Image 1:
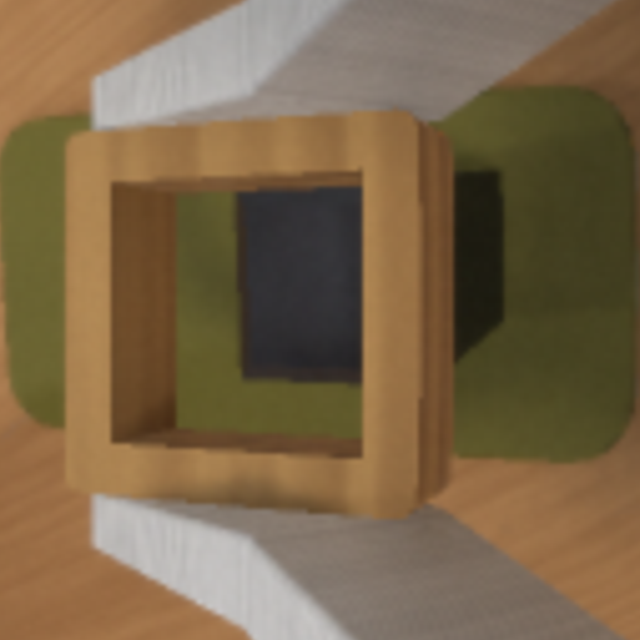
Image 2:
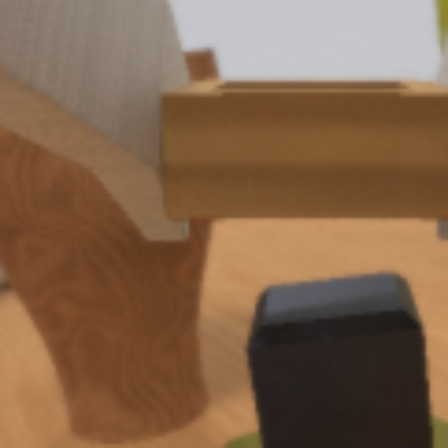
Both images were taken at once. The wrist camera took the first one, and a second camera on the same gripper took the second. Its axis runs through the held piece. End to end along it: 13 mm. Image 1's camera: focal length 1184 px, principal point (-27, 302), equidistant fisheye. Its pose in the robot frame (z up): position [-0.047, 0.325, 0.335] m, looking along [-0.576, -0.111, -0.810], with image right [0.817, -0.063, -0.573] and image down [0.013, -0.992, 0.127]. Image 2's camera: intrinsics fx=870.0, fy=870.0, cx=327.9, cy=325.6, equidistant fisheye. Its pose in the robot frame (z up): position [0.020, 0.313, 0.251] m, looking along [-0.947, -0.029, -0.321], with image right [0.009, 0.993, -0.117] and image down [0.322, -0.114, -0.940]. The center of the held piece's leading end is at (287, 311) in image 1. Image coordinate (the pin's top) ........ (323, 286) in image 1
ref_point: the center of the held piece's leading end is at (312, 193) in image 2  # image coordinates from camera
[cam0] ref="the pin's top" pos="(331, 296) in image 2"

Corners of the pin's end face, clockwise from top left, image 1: (244, 205), (400, 202), (404, 371), (250, 365)
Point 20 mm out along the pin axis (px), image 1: (253, 313)
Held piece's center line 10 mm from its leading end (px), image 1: (246, 313)
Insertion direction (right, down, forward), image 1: [0.57, -0.13, 0.81]
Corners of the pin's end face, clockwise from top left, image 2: (269, 285), (392, 271), (404, 309), (261, 325)
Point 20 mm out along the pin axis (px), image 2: (312, 140)
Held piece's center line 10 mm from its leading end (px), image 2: (312, 111)
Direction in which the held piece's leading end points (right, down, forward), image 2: [0.00, 0.95, 0.32]
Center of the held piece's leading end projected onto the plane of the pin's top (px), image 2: (325, 299)
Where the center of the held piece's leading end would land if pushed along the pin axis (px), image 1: (331, 294)

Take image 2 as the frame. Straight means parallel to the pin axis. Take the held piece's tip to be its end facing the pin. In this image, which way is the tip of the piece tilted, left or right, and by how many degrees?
Left, 7 degrees

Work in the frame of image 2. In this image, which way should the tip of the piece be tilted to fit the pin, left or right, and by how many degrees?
Right, 7 degrees

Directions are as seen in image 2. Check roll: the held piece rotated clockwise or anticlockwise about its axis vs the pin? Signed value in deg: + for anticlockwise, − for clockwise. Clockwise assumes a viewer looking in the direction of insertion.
1

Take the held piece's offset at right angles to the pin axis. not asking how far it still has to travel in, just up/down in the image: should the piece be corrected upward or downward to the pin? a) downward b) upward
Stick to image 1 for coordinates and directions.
b

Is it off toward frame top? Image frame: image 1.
No
